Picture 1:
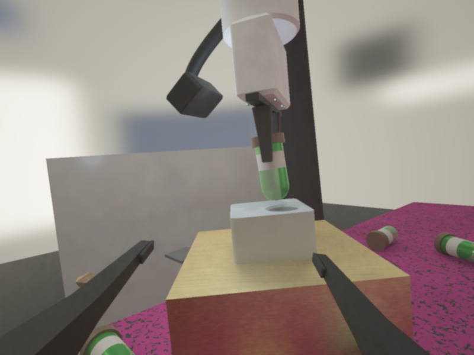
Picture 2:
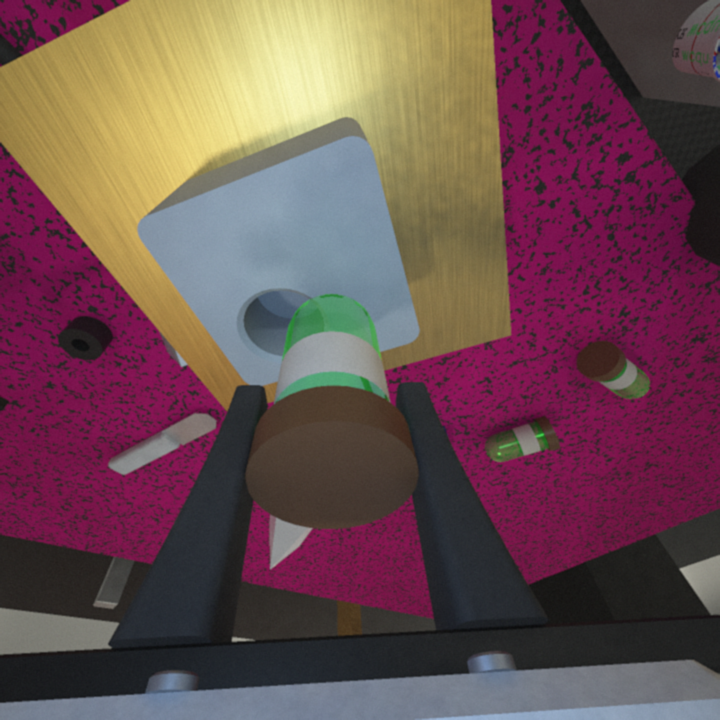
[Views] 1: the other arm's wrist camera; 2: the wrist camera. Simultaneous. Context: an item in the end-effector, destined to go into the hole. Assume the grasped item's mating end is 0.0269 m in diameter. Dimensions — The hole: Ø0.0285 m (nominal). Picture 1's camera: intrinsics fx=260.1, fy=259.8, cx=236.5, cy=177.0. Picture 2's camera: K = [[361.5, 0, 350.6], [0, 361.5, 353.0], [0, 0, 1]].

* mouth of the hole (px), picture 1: (282, 207)
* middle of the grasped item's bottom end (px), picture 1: (277, 199)
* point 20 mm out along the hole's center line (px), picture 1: (281, 186)
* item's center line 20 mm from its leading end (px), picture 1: (274, 179)
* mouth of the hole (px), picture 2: (283, 329)
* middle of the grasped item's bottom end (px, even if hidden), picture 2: (331, 317)
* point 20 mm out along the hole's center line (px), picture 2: (277, 366)
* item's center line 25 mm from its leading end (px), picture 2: (332, 361)
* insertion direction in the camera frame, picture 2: [-0.05, -0.63, 0.77]
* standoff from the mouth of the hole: 5 mm
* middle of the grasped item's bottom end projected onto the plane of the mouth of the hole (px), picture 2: (331, 309)
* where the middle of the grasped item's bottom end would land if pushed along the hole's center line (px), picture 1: (277, 204)
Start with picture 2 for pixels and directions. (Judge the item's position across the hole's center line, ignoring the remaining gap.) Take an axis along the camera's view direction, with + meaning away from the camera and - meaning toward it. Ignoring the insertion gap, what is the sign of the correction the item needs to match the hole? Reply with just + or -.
+
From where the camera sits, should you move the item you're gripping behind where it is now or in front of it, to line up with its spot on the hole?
Behind
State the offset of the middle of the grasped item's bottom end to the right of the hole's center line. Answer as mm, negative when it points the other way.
+16
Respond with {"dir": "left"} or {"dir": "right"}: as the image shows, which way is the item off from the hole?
{"dir": "right"}
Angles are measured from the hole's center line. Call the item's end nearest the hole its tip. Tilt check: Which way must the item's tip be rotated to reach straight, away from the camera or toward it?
The tip must be rotated 4° toward the camera.
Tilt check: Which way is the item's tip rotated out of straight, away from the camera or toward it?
The tip is rotated 4° away from the camera.
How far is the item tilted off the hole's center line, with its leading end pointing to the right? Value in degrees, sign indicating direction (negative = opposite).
+1
